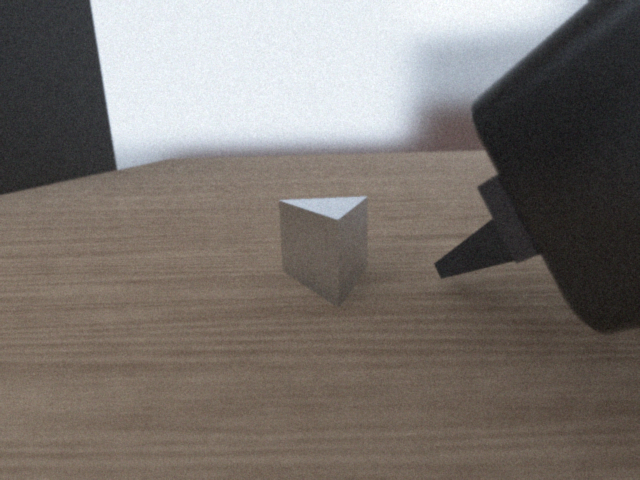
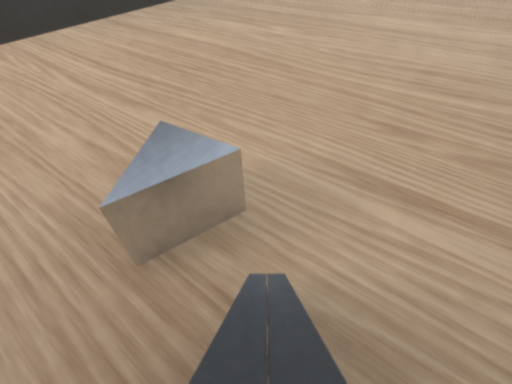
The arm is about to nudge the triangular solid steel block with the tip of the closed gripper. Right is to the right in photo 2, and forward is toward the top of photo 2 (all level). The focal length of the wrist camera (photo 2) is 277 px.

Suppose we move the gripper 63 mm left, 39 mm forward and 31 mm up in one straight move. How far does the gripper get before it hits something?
About 40 mm
